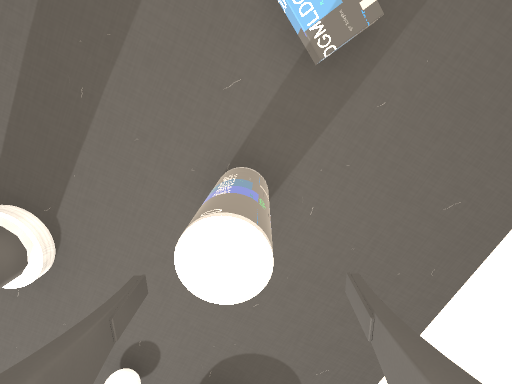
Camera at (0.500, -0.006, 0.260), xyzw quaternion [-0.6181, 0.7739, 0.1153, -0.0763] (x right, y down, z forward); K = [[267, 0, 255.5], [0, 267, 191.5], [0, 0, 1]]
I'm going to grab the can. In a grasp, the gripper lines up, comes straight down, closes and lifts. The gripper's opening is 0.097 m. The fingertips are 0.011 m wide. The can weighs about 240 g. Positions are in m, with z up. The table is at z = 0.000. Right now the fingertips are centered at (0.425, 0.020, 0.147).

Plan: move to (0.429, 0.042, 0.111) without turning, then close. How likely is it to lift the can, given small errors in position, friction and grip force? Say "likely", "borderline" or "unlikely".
likely

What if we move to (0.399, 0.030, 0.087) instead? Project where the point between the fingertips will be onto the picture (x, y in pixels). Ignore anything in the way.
(244, 266)

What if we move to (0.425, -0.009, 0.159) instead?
(307, 287)

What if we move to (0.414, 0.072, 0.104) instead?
(177, 273)

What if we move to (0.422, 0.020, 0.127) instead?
(248, 266)

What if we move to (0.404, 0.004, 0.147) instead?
(286, 313)

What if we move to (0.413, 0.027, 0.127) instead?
(239, 283)

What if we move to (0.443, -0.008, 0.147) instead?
(294, 240)

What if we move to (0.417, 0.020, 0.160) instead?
(247, 316)
